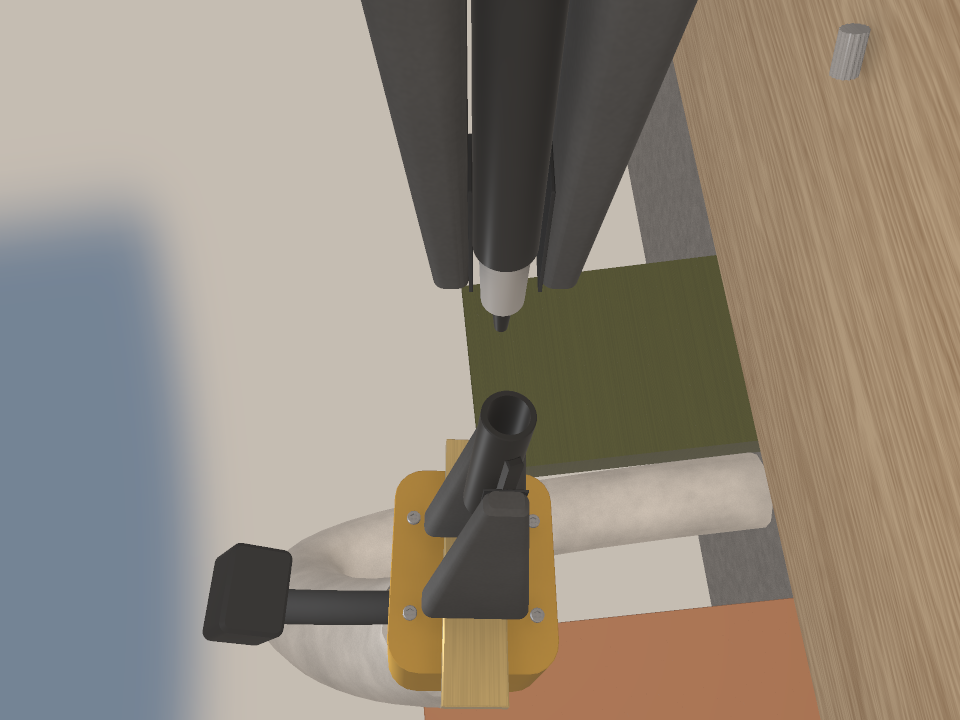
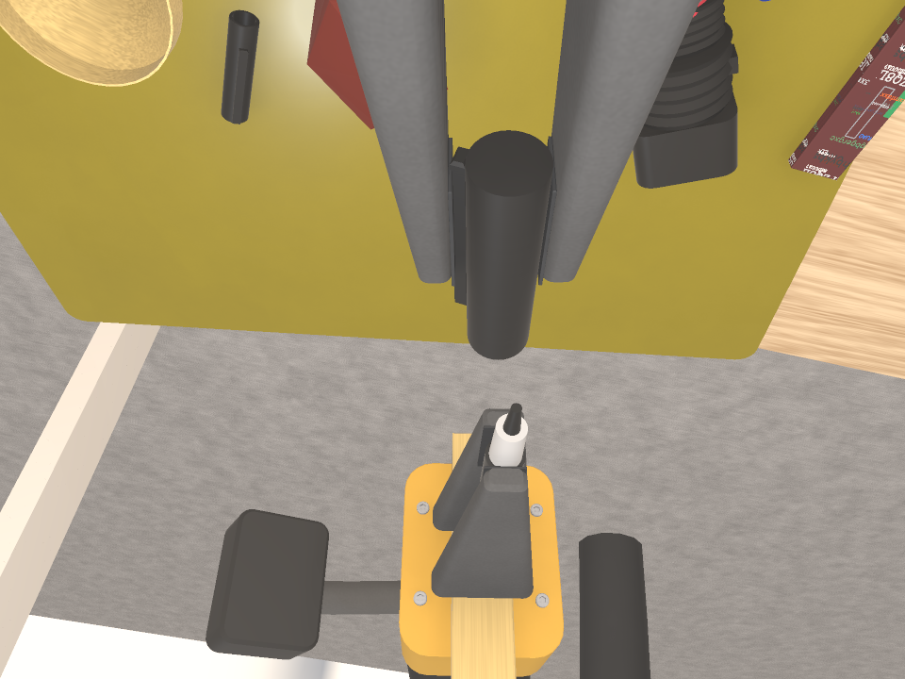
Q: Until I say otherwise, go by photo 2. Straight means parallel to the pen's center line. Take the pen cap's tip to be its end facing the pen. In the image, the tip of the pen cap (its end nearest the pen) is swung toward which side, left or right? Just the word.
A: right

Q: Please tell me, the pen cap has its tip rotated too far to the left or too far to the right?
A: Too far to the right.

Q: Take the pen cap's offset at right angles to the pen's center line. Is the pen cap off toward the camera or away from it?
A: away

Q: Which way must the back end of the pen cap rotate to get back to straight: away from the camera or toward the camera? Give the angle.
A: Away from the camera, 6°

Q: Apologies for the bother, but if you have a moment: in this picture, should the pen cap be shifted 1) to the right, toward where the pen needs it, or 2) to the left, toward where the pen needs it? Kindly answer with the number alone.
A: 1

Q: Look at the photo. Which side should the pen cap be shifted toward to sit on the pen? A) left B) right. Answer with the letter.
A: B
